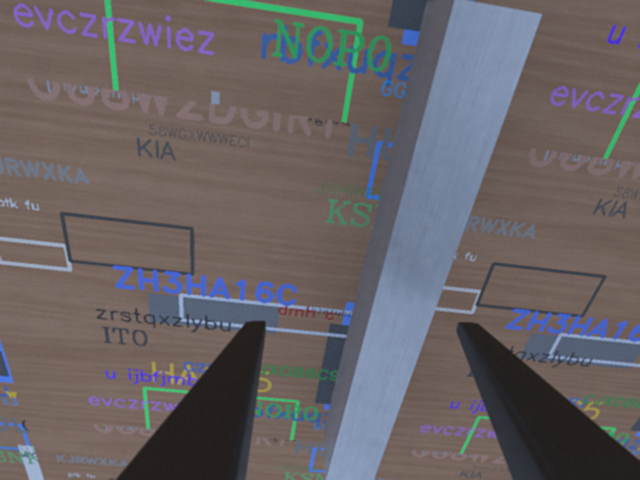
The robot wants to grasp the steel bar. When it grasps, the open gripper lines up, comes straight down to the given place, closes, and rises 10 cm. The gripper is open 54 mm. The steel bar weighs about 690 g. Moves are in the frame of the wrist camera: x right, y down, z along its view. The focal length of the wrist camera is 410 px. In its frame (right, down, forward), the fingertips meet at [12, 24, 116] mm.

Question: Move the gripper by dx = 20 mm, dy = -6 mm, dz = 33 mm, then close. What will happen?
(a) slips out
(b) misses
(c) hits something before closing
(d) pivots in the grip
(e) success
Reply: e

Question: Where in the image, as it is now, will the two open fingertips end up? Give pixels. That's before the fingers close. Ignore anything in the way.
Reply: [333, 289] and [482, 290]
